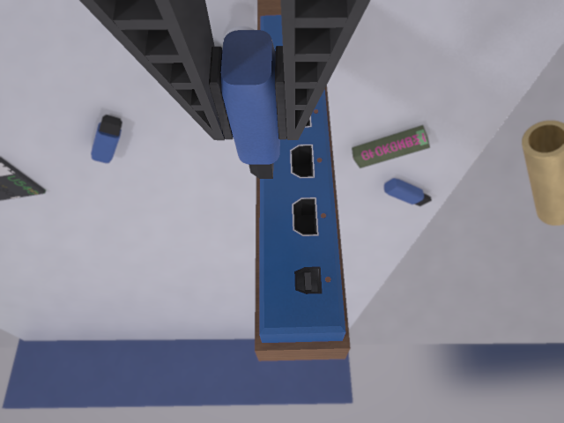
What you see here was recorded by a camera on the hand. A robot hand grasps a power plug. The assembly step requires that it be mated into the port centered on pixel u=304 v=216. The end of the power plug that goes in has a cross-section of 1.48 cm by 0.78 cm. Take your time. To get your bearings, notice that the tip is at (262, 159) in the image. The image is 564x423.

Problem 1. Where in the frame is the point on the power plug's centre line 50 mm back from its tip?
(248, 65)
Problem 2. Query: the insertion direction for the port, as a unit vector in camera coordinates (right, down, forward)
[0.03, 0.47, 0.88]
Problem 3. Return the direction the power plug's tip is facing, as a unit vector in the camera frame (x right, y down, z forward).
[0.03, 0.34, 0.94]
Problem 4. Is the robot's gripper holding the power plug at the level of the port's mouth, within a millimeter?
No
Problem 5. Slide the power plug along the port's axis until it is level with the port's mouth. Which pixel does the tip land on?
(266, 194)
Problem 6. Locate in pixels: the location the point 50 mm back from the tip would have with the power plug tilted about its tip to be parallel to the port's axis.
(248, 43)
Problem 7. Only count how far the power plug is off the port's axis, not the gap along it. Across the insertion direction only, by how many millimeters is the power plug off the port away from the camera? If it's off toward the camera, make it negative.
+10.6 mm
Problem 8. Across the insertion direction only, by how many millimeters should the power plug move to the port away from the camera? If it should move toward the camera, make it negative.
-10.6 mm
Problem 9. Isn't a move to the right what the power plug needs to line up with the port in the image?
Yes
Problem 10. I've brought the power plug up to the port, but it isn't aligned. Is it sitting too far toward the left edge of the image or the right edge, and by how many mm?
The left edge, 14.3 mm
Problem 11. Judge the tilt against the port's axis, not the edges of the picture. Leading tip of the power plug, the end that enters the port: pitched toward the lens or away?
Away
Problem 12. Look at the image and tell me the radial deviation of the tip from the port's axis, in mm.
17.8 mm
